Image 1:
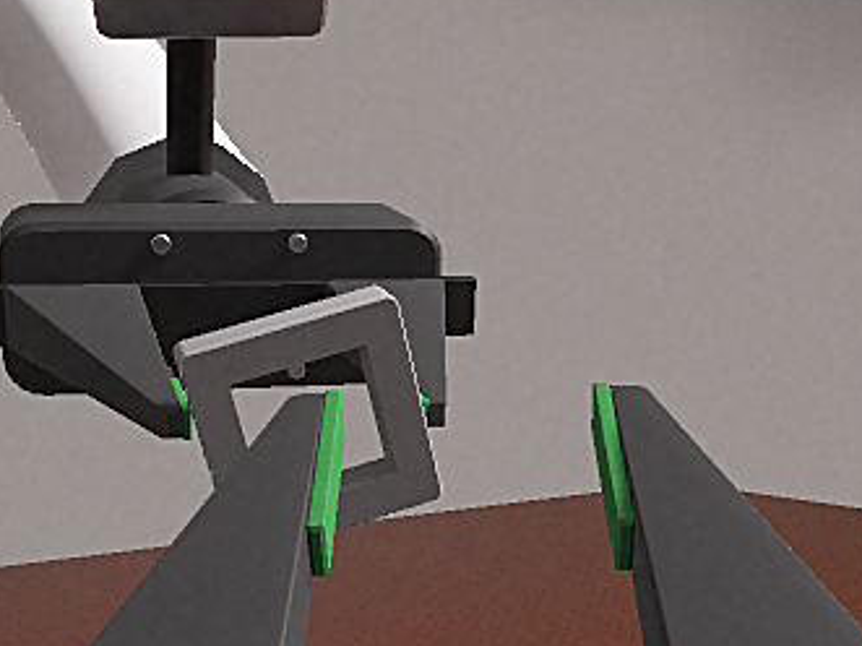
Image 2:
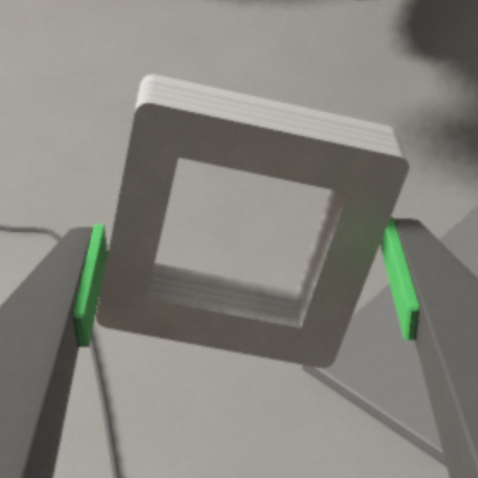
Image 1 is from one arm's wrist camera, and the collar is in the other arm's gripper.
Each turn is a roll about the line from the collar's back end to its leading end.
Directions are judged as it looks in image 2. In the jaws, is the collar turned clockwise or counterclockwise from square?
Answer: Clockwise

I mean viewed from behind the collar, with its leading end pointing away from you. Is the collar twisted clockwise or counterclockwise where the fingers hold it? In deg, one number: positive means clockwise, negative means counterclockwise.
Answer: 15
